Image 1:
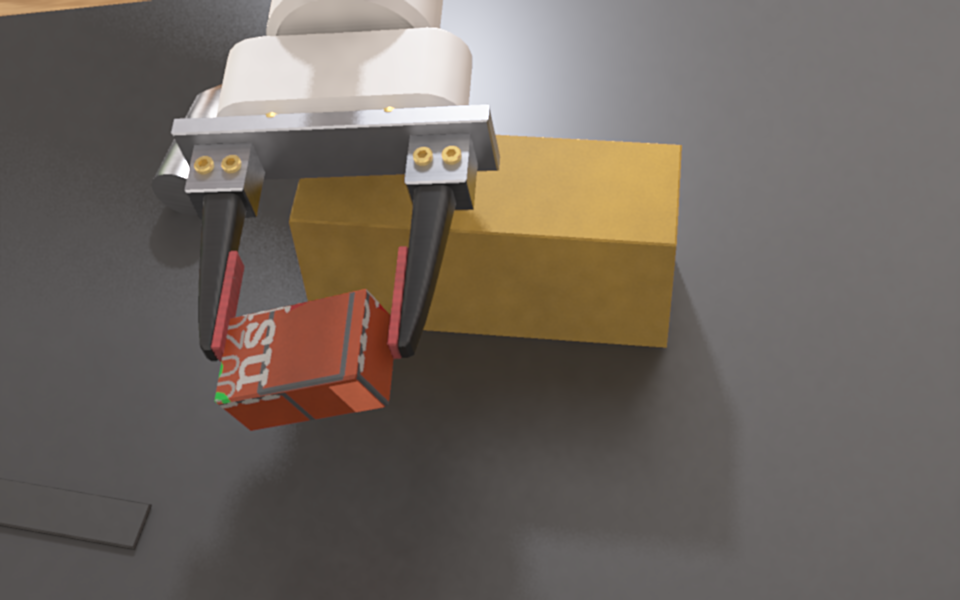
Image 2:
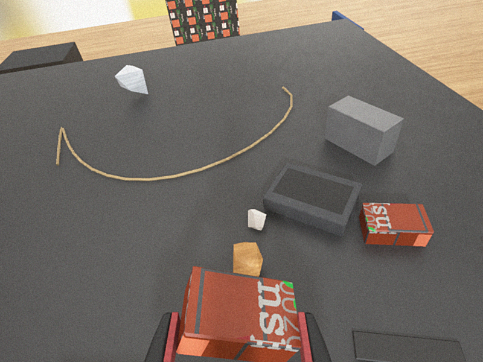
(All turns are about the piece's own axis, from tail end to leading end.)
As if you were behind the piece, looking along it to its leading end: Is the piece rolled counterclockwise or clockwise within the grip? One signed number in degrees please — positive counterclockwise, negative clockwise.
-17

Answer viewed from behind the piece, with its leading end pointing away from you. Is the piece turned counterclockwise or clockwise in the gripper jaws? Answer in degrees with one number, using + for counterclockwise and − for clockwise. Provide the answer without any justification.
-17

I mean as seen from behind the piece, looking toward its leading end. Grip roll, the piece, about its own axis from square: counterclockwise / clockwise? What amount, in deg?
Clockwise, 17 deg

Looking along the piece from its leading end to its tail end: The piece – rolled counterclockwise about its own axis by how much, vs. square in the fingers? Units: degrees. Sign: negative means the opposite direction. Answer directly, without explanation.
+17
